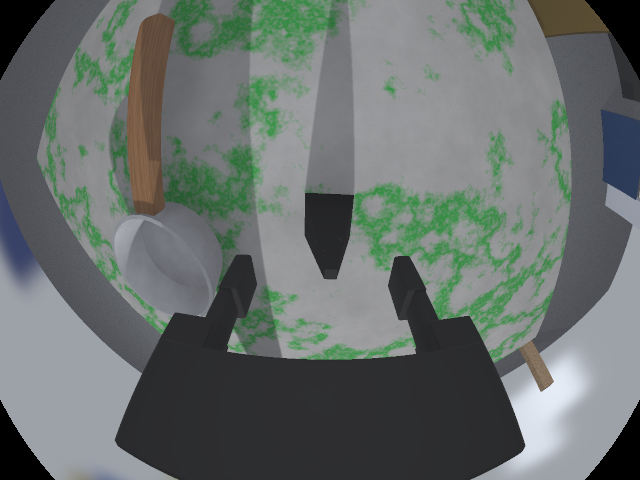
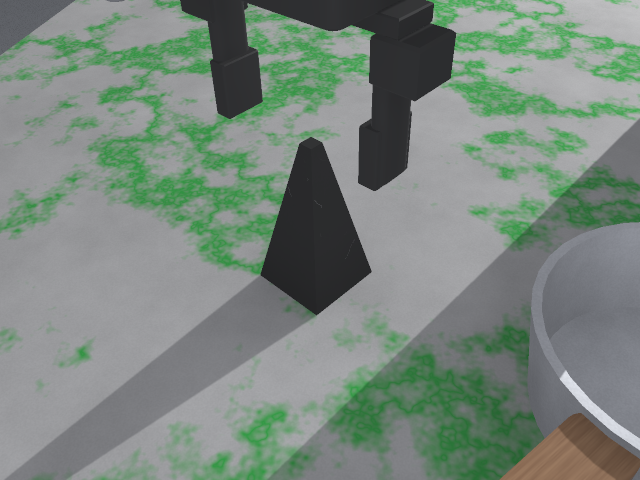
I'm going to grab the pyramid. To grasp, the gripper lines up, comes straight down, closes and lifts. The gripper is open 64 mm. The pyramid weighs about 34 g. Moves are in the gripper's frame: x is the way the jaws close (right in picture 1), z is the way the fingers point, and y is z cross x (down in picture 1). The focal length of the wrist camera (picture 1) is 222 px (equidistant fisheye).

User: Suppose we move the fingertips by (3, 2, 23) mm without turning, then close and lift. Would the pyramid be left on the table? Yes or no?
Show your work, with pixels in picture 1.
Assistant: Open fingertips: (270, 248) and (384, 249)
Their height above the table: 54 mm
Way in: clear.
The fingers overlap it by 16 mm from their tips.
Width at the pads: 12 mm
Once gripped, the pads press on it about 10° from head-on.
Weight: about 34 g
Center of mass: (328, 228), 2 mm horizontally from the middle of where it's gripped
The pads can hold that.
Answer: No

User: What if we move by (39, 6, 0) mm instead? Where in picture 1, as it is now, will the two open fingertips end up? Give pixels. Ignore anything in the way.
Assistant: (338, 283) and (455, 279)

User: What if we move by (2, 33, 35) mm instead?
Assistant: (278, 276) and (373, 277)

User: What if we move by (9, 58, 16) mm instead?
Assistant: (289, 323) and (381, 322)

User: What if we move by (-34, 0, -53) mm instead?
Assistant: (142, 350) and (315, 383)

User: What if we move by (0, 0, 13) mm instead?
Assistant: (260, 255) and (384, 256)

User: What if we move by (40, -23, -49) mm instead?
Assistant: (357, 328) and (539, 301)

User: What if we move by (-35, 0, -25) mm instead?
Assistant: (169, 300) and (313, 313)
